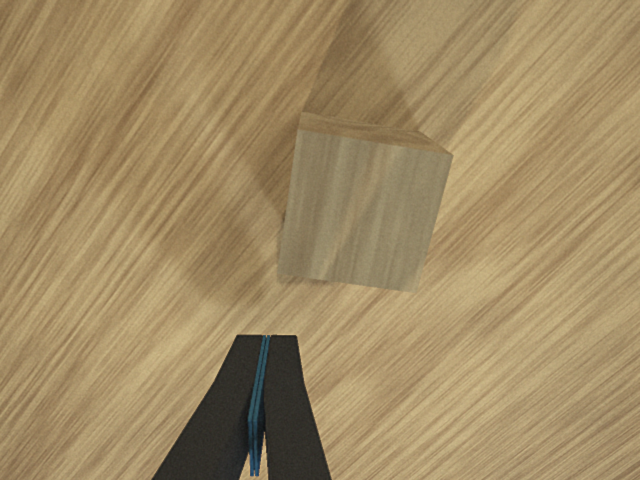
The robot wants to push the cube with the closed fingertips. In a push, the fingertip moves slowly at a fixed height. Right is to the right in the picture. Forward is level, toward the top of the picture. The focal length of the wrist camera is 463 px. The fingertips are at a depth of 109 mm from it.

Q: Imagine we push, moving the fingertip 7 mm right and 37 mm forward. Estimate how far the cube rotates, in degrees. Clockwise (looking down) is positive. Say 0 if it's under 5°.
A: 24

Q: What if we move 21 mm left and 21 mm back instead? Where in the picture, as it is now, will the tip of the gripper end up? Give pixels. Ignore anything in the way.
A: (189, 428)
